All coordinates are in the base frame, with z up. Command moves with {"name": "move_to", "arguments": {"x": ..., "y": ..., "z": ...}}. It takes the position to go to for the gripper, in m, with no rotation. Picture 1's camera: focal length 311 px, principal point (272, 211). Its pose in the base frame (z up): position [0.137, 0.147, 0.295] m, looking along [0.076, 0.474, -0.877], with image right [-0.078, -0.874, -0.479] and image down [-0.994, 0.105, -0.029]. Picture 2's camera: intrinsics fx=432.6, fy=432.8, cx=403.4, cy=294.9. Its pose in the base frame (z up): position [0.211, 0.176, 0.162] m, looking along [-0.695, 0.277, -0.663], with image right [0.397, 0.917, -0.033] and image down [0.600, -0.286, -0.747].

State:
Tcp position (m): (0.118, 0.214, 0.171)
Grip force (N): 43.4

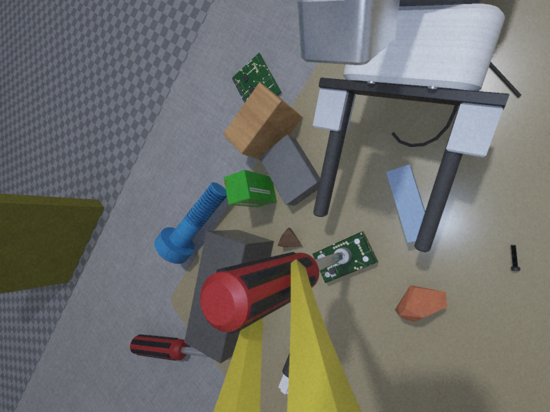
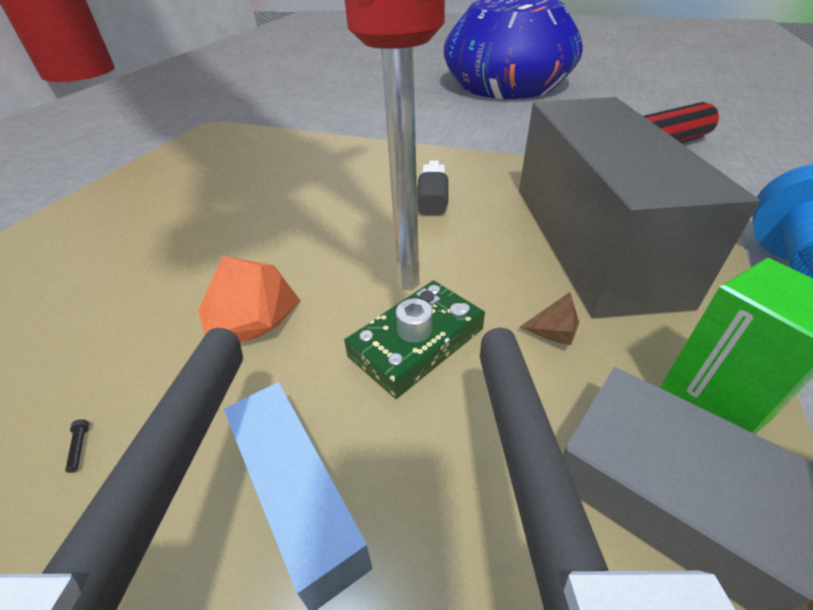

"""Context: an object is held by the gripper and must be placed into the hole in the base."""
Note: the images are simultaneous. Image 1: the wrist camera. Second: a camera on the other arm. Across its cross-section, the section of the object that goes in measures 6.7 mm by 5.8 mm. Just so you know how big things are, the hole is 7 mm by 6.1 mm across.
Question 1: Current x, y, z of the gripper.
(0.118, 0.214, 0.171)

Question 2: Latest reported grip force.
43.4 N

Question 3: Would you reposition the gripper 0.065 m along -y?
{"name": "move_to", "arguments": {"x": 0.118, "y": 0.149, "z": 0.171}}
